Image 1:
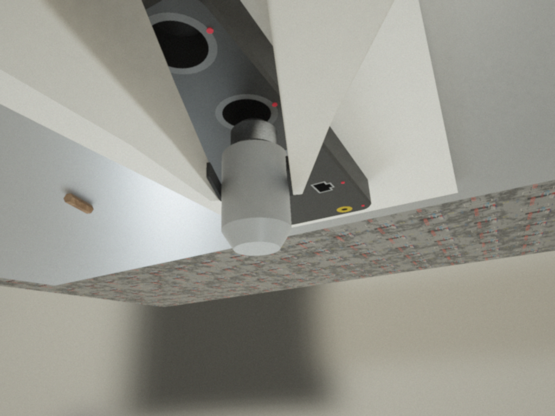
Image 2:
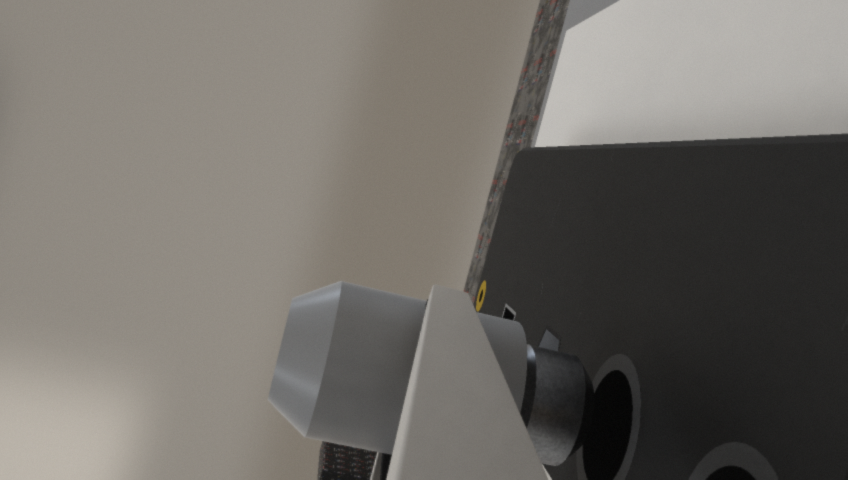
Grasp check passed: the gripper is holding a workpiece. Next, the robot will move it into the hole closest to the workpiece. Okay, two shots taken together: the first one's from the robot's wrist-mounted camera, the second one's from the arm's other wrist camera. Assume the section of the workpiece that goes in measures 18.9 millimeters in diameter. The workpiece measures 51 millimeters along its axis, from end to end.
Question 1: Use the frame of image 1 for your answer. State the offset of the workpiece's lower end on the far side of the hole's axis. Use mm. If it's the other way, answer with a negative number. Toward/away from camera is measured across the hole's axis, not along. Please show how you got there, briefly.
Image 1: tip at [253, 128], hole at [246, 114]
Image 2: tip at [578, 412], hole at [606, 428]
Let g be the gap along the axis, d the offset away from image 1's camera, and s the offset to the right in image 1
s ≈ 2.7 mm
In image 1 it looks 5.5 mm out along the axis: 0.81 g + 0.58 d - 0.01 s = 5.5
In image 2 it looks -1.5 mm across the axis (down is positive): -0.71 d + 0.7 s = -1.5
Solving: g = 3.4 mm, d = 4.8 mm
Final answer: 4.8
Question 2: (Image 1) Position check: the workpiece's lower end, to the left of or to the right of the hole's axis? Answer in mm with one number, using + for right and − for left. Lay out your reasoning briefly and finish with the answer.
Tip at [253, 128], hole at [246, 114]
Gap along the axis ≈ 3.3 mm
Pushed straight in, it lands at [253, 121]
Its miss has a component of 6.6 px right
Scale that way ≈ 2.47 px/mm
Offset = 6.6 / 2.47 = 2.7 mm
Final answer: 2.7
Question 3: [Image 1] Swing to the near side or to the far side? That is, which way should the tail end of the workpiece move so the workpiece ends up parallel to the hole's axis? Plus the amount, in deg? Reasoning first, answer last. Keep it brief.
If it were straight, the workpiece would be seen about 56° from end-on
It's seen about 55° from end-on
Its tail end leans 56 - 55 = 1° to the near side, so its tip points to the far side
Final answer: 1° to the far side
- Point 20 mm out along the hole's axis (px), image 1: [247, 158]
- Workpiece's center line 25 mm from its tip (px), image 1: [255, 182]
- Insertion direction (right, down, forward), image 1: [-0.05, -0.93, 0.37]
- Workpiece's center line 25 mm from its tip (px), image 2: [437, 382]
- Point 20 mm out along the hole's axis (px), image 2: [490, 402]
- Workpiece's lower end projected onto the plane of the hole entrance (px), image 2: [596, 416]
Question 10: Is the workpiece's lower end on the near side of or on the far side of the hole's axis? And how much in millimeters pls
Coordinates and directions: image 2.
5.3 mm to the far side
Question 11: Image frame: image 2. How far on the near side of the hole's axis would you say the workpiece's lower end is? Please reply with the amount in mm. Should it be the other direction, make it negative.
-5.3
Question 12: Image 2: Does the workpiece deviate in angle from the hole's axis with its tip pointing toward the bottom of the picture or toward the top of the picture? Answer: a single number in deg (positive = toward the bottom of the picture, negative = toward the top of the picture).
-1
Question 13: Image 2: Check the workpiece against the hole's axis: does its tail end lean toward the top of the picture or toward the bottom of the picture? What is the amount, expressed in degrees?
1° down
